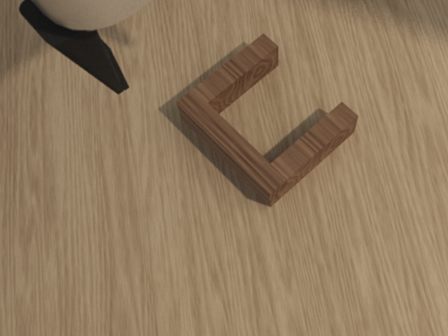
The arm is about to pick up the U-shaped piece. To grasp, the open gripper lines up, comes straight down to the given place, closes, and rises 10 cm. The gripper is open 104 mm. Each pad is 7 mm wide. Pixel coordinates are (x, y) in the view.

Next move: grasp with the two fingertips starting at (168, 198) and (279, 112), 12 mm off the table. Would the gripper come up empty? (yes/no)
no
